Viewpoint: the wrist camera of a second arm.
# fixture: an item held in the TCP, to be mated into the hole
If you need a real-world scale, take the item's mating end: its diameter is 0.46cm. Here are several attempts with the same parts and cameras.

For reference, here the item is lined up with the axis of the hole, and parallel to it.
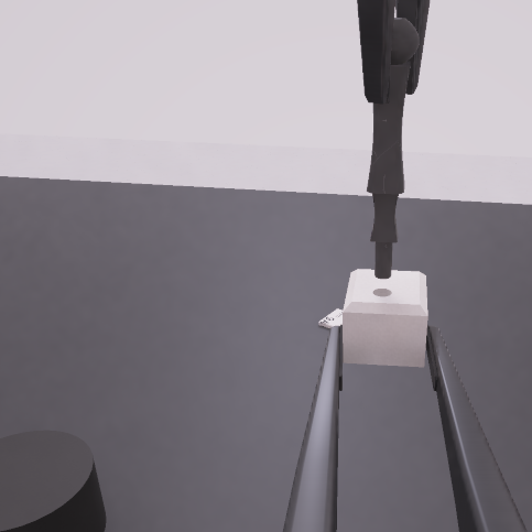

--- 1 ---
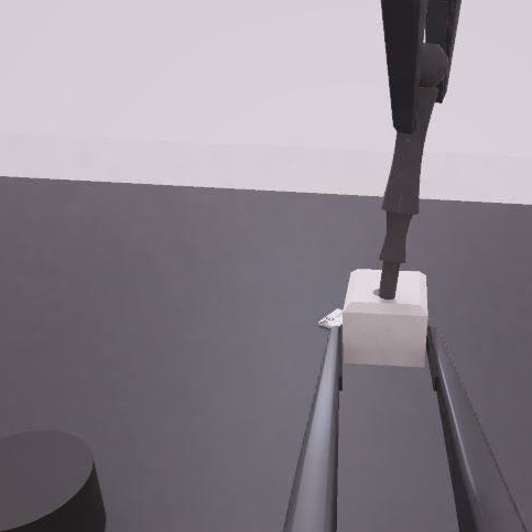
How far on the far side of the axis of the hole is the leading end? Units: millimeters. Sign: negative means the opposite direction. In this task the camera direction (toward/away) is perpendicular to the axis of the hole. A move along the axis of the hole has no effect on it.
-3.3
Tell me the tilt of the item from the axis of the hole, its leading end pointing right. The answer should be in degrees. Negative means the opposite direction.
-6
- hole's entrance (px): (382, 292)
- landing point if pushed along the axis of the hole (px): (386, 298)

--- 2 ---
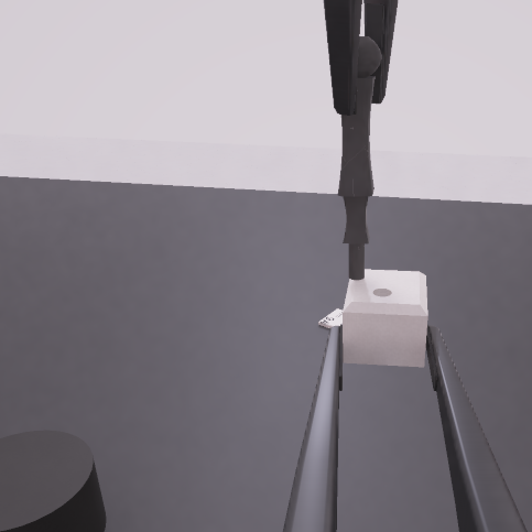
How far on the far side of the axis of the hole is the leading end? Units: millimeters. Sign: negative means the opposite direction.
8.6
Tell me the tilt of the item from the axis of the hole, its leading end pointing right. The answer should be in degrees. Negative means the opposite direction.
1
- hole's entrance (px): (382, 292)
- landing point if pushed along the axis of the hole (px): (356, 278)

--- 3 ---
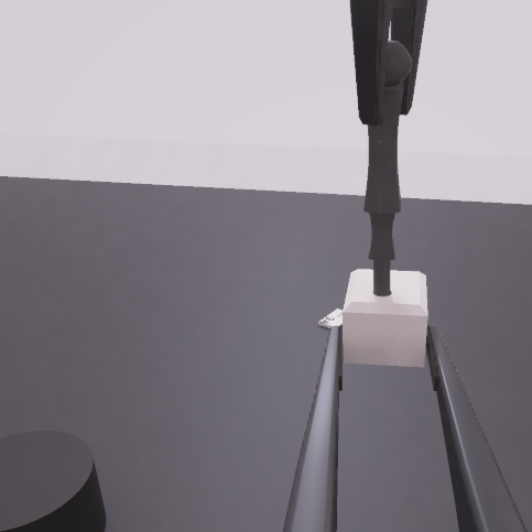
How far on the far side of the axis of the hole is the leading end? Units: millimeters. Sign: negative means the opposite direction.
-0.2
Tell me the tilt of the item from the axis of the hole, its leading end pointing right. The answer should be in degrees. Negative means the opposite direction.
1
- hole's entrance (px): (382, 292)
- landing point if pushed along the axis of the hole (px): (381, 292)

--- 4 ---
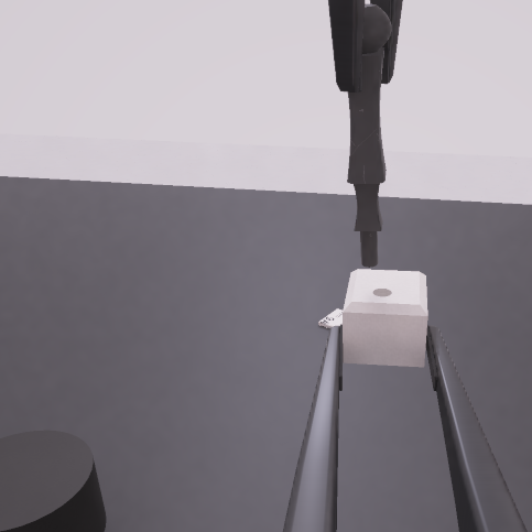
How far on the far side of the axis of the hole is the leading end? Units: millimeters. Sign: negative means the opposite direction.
1.6
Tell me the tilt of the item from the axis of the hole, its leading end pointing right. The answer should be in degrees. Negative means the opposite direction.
3
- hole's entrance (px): (382, 292)
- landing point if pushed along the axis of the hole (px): (369, 289)

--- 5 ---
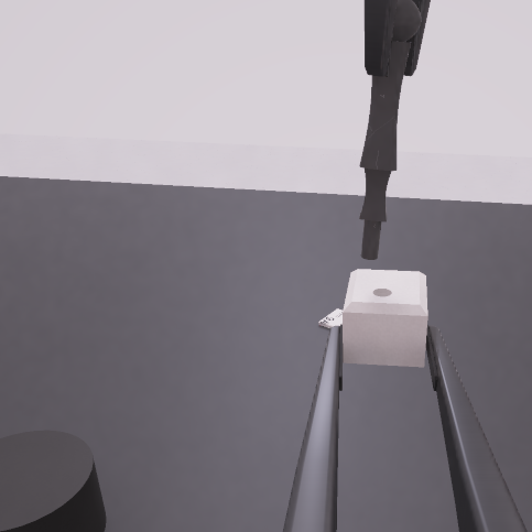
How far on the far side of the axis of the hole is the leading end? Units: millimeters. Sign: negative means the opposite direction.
1.7
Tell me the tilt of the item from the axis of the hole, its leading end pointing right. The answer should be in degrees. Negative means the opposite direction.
-4
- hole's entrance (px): (382, 292)
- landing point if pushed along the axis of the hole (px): (368, 289)

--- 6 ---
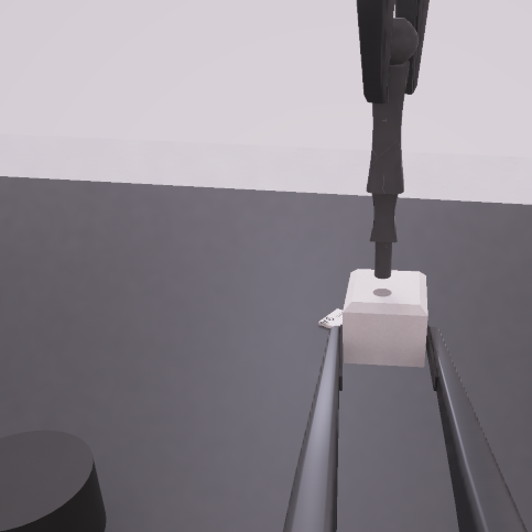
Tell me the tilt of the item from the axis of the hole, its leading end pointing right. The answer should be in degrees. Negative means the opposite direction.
0
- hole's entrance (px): (382, 292)
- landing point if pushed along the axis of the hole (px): (382, 292)
